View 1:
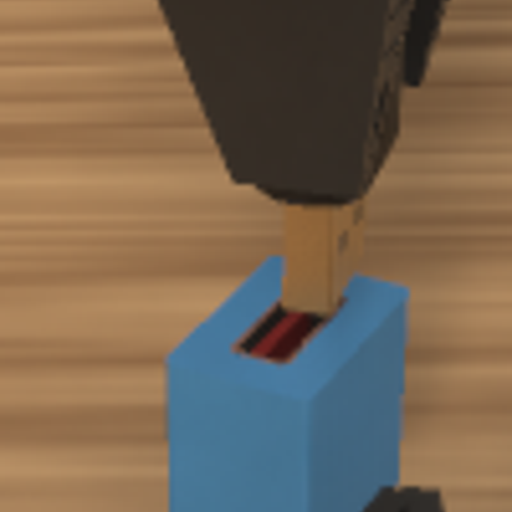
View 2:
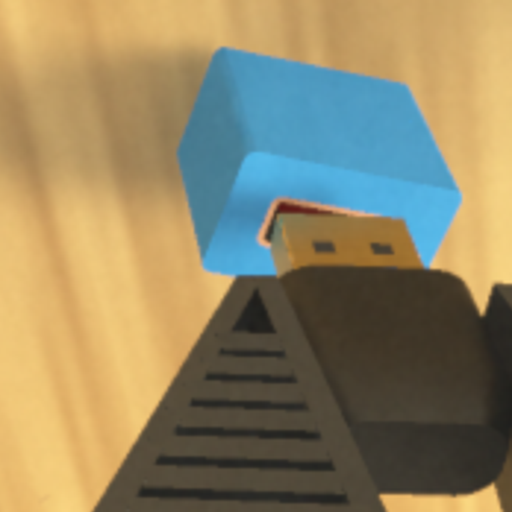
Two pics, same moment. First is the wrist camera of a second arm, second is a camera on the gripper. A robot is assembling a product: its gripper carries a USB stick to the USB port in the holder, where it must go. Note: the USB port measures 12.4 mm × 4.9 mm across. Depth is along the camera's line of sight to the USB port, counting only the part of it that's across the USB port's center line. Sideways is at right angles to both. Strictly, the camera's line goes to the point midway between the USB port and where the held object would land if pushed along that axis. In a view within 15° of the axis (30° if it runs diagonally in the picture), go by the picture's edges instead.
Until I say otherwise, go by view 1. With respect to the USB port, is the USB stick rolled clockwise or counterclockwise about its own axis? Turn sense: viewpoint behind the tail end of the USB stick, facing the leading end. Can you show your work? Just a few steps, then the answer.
Across its leading end, its midline runs from [299, 278] to [348, 285]
Matched to the USB port, that would run from [301, 275] to [346, 287]
So it's rolled about 11° counterclockwise
Answer: counterclockwise
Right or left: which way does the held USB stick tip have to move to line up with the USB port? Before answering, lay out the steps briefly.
Leading end at [323, 281], USB port at [289, 324]
Gap along the axis ≈ 4.5 mm
Pushed straight in, it lands at [322, 324]
Its miss has a component of 32.7 px right
Scale that way ≈ 11.04 px/mm
Offset = 32.7 / 11.04 = 3.0 mm
Answer: left
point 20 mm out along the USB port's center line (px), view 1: [293, 124]
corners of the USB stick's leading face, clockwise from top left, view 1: [316, 246], [364, 253], [331, 318], [281, 310]
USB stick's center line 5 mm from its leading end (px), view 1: [325, 232]
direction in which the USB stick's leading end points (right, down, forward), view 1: [0.04, 0.81, 0.58]
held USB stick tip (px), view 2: [336, 233]
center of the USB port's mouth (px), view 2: [330, 232]
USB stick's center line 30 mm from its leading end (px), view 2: [410, 443]
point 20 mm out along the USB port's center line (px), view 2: [374, 358]
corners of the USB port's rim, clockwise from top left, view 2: [278, 200], [399, 224], [380, 263], [261, 240]
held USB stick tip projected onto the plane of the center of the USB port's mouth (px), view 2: [326, 208]
